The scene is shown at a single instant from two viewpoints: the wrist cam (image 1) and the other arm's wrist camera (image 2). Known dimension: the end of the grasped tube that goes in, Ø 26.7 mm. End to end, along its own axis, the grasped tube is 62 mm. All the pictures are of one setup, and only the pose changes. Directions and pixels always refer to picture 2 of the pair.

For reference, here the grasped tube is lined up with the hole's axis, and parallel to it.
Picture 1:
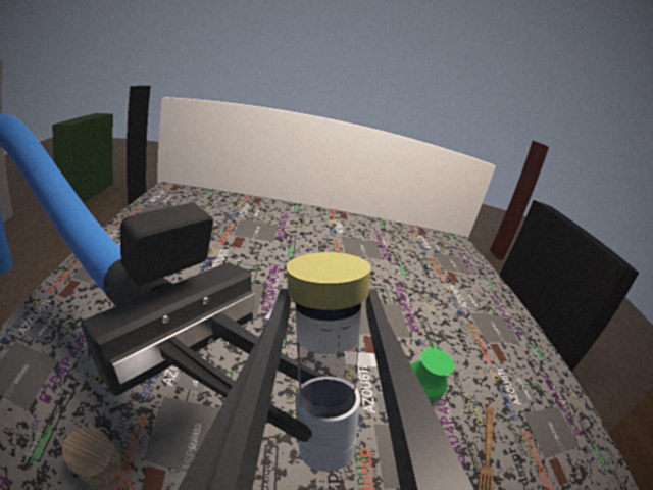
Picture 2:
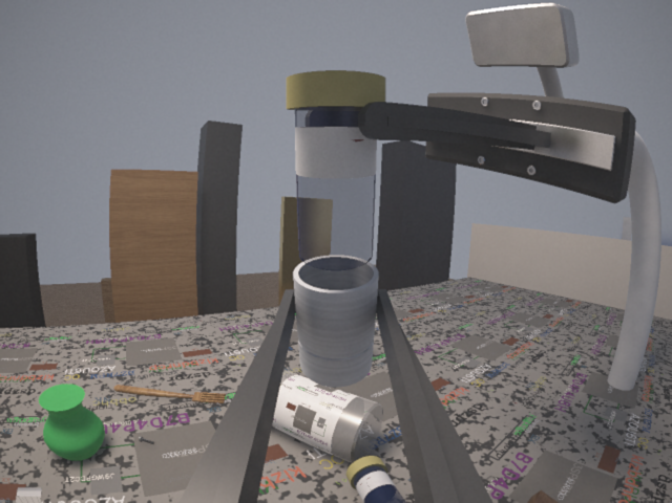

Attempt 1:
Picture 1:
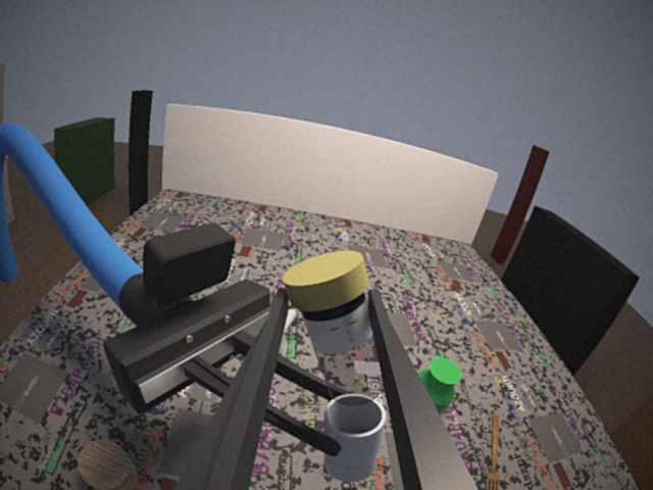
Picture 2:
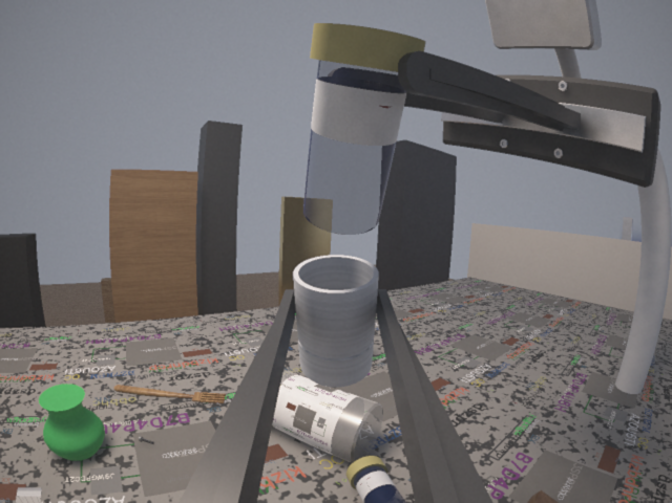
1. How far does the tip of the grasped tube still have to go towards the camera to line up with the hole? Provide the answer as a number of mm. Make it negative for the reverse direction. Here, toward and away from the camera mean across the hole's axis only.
1.3
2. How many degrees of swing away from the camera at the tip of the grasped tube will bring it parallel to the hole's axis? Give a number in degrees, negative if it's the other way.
-13.9

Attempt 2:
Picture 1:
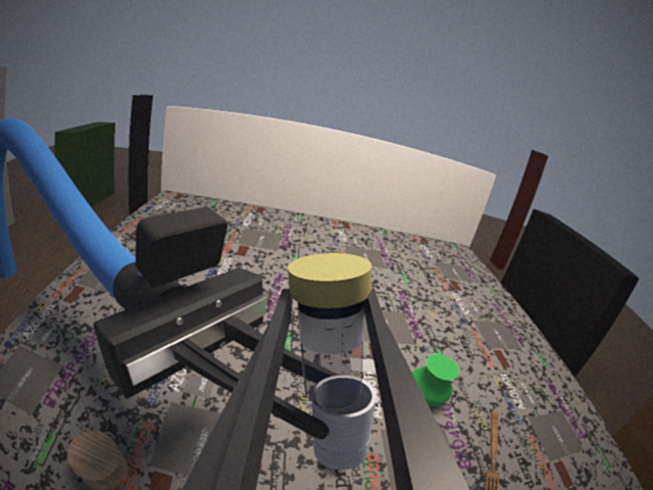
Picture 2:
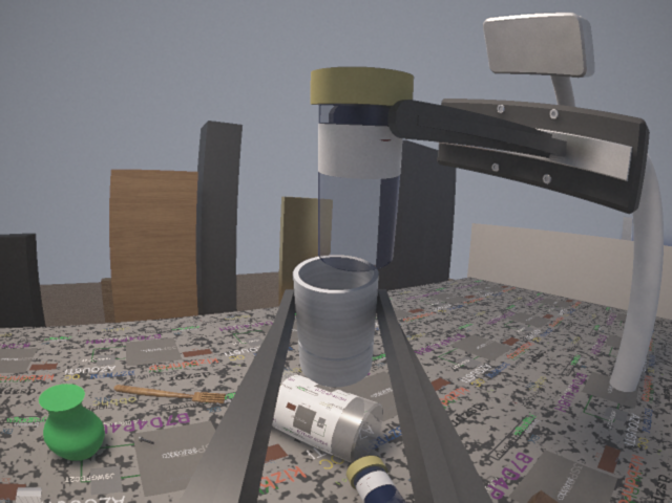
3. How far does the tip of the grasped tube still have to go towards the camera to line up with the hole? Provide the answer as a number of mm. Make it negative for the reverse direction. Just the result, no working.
-1.9
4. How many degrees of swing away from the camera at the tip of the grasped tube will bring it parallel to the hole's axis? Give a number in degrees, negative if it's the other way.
-1.8
